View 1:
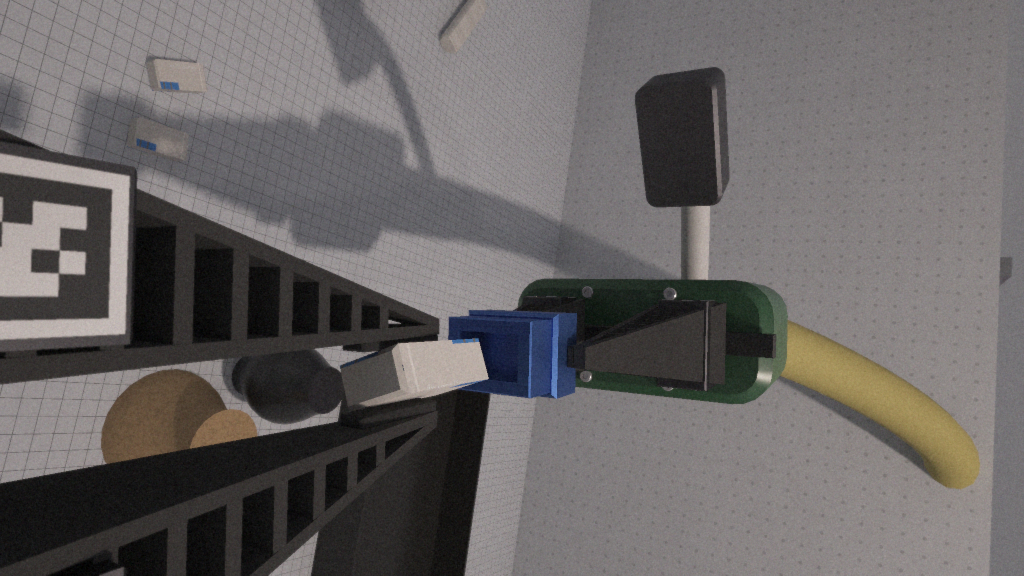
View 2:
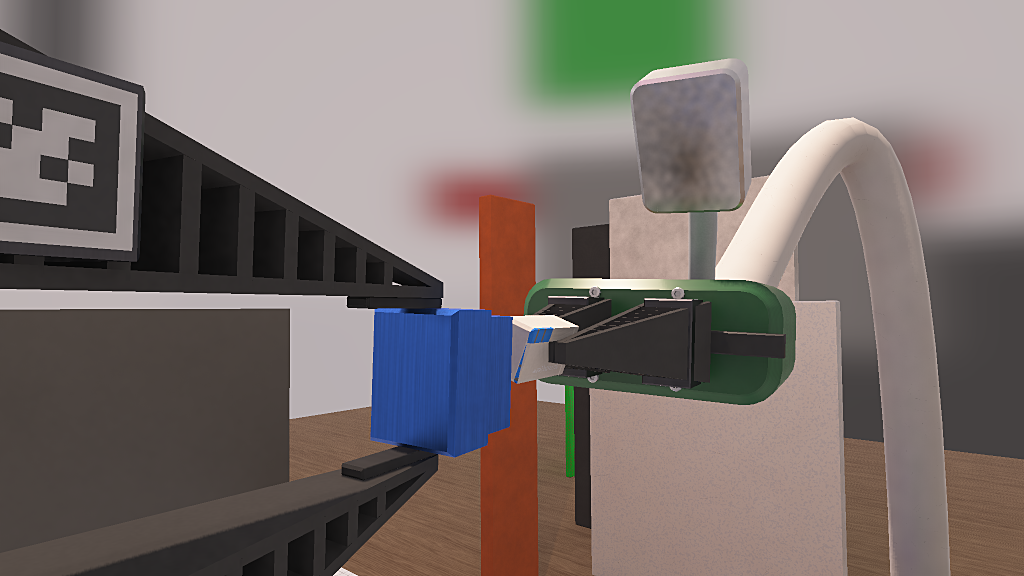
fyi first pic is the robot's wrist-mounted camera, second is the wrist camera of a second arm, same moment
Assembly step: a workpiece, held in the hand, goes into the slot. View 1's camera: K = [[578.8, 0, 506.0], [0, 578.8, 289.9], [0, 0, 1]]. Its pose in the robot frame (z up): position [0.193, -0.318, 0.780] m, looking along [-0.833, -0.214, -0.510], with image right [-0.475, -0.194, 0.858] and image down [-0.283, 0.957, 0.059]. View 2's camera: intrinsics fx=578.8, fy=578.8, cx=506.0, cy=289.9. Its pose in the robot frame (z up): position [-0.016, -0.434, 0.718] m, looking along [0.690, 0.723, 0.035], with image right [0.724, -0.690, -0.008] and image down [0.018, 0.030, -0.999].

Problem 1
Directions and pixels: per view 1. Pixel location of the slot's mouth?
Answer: [486, 355]

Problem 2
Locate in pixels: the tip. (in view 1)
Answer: [458, 367]

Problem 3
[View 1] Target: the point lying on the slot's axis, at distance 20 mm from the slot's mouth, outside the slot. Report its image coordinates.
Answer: [437, 363]

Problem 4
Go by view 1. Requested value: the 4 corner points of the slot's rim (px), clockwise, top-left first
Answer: [458, 330], [518, 334], [517, 382], [457, 376]

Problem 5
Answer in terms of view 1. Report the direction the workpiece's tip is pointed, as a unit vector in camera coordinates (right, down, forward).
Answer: [0.51, 0.04, 0.86]

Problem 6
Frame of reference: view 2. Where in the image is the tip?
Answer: [510, 350]

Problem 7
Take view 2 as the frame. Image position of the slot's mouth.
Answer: [477, 367]

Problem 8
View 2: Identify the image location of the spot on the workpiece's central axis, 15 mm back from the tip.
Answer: [538, 346]

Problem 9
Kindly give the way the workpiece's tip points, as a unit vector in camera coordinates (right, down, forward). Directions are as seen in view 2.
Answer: [-0.53, -0.02, -0.85]

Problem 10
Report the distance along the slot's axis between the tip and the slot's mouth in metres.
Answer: 0.0163 m

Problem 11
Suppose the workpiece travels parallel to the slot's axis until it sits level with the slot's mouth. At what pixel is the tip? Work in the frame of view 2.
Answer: [474, 354]

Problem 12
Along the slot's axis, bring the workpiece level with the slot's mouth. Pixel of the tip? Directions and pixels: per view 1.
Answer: [497, 360]

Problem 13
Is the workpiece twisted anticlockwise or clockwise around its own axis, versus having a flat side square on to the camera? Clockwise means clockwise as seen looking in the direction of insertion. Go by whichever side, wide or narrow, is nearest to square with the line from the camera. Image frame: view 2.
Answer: Anticlockwise

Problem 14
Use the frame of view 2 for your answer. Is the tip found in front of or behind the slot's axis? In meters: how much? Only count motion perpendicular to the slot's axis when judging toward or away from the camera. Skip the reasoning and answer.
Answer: 0.0004 m behind

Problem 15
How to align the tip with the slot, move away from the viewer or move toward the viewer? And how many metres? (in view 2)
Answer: 0.0004 m toward

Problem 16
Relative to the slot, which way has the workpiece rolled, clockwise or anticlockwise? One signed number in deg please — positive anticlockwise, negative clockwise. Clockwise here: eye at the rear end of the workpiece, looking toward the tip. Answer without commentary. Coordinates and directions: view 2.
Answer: 20

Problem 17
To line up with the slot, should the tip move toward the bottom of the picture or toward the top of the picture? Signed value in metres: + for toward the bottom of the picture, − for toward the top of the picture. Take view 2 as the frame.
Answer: 0.0031

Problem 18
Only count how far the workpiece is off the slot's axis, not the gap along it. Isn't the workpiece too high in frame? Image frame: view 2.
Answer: Yes

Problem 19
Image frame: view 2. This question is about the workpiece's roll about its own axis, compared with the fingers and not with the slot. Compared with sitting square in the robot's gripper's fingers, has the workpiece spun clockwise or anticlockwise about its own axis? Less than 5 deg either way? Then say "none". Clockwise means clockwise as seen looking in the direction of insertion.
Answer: Anticlockwise

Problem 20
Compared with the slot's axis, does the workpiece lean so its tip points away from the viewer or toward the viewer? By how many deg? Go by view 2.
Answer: 1 deg away

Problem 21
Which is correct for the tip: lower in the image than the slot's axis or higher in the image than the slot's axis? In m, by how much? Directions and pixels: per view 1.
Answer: 0.0016 m lower

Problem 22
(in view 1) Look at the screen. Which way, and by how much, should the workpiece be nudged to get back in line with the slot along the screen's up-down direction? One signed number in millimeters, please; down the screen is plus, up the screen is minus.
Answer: -1.6 mm
